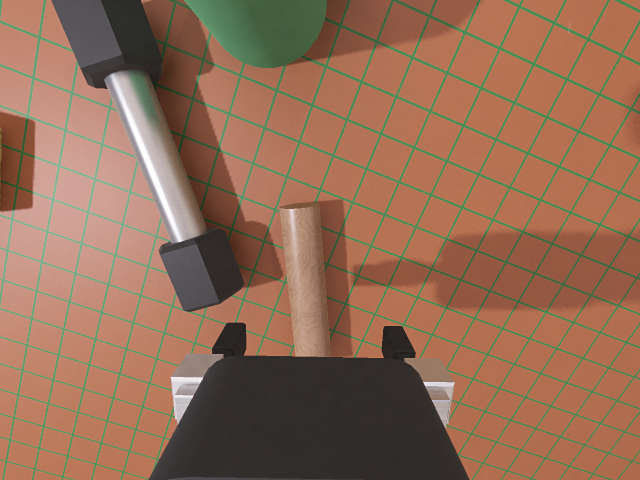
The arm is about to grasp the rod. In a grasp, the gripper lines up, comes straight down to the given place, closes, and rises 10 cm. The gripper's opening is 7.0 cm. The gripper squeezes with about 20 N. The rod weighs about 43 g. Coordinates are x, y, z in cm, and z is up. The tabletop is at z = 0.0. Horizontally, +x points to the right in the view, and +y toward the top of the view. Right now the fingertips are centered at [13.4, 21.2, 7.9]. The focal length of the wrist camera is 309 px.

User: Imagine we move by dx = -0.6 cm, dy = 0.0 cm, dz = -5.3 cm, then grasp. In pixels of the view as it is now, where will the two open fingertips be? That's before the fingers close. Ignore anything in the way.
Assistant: [255, 294] and [358, 296]

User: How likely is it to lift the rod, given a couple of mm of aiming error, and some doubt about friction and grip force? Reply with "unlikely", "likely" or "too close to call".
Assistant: unlikely
